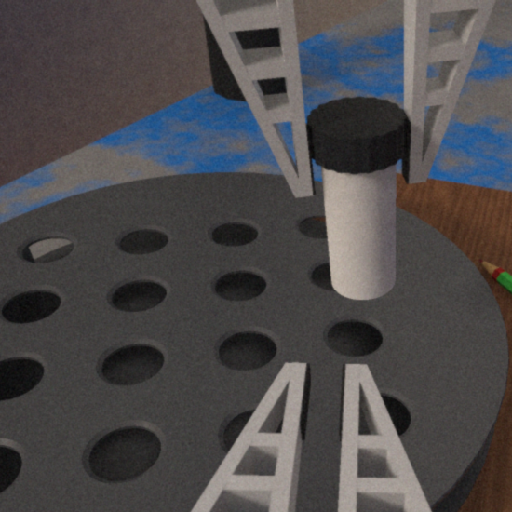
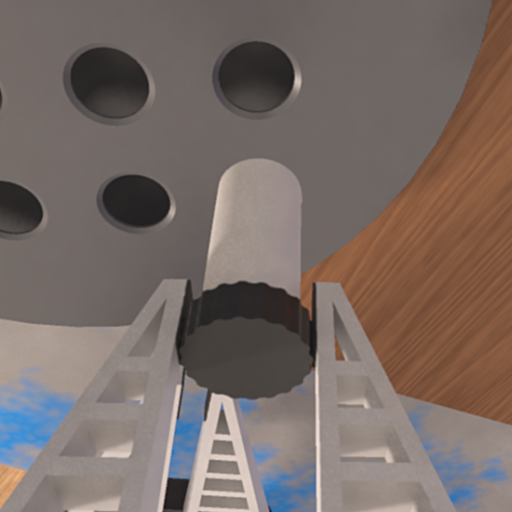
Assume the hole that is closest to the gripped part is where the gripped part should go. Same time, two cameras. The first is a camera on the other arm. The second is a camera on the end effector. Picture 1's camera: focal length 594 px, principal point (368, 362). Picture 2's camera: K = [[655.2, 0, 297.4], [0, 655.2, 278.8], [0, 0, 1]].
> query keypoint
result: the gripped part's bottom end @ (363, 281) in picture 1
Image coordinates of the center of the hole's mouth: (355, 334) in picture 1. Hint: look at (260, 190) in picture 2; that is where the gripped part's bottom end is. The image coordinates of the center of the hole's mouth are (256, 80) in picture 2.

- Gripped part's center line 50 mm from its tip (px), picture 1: (357, 134)
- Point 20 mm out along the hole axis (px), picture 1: (356, 293)
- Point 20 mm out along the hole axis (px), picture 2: (258, 116)
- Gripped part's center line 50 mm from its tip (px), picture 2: (247, 342)
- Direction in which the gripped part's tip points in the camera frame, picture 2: [0.01, -0.71, 0.71]
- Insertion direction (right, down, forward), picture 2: [-0.06, -0.69, 0.72]
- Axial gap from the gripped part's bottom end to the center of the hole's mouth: 34.4 mm
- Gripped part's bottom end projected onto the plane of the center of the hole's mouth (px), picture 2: (257, 121)
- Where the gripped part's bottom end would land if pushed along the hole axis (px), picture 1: (360, 357)
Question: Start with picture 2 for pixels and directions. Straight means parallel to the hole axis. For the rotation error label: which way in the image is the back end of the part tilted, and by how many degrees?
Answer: Left, 4°
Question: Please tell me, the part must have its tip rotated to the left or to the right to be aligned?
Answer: To the left.
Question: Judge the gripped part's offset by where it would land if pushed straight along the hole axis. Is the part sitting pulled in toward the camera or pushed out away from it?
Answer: Pushed out away from the camera, 12.9 mm.
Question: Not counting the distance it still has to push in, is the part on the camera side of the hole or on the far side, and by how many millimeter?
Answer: On the far side, 12.9 mm.
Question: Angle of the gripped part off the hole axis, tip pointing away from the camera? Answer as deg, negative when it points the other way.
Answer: -1
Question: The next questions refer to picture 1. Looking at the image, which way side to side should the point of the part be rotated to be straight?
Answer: Left
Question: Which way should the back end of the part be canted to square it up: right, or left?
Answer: It should be canted right.
